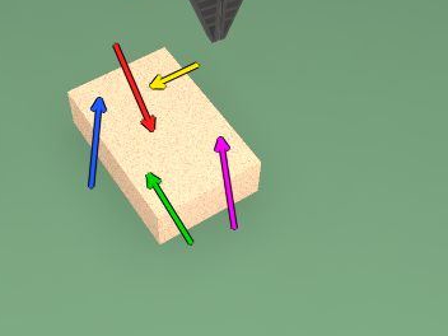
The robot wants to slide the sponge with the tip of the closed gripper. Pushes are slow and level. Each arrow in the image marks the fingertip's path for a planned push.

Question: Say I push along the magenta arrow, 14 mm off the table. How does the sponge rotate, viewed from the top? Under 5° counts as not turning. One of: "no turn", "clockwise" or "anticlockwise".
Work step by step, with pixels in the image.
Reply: The push goes from [234, 227] to [220, 139].
In the image, it goes mostly up.
The center of mass is at [162, 141].
The push's line passes right of the center of mass.
Pushing up, right of the center of mass, turns it counterclockwise.
Answer: anticlockwise
